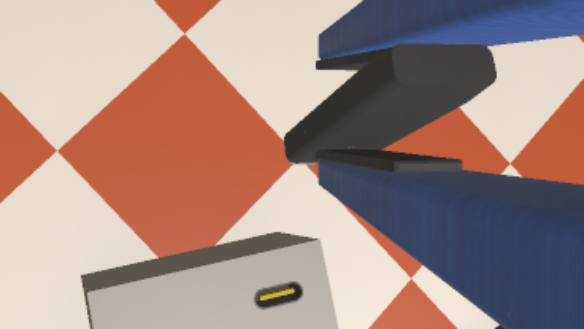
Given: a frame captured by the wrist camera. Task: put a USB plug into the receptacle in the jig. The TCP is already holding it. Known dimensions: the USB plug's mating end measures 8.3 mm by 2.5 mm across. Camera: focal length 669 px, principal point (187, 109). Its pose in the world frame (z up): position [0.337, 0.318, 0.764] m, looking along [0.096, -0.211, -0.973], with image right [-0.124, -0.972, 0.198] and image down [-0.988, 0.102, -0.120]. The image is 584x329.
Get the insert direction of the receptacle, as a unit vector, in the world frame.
[0.00, 0.00, -1.00]

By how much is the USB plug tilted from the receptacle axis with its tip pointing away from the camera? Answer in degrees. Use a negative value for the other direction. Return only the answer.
3

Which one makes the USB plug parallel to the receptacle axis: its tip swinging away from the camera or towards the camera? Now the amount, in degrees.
Towards, 3 deg

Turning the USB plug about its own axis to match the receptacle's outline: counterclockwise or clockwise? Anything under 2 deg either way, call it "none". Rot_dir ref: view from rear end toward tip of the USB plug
Counterclockwise

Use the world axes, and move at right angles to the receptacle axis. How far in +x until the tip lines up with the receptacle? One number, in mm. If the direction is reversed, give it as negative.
-24.1

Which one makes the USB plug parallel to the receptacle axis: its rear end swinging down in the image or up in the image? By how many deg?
Down, 10 deg

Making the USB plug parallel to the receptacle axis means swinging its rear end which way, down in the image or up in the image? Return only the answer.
Down

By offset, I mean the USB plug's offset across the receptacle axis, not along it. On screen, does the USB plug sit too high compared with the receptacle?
Yes

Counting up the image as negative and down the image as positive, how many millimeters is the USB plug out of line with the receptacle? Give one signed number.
-24.7 mm

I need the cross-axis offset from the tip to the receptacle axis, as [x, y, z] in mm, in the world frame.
[-24.1, 5.4, 0.0]
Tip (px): (309, 157)
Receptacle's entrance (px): (278, 295)
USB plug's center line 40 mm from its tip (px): (424, 77)
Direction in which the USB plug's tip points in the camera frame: [-0.17, 0.30, 0.94]
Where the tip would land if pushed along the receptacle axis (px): (288, 160)
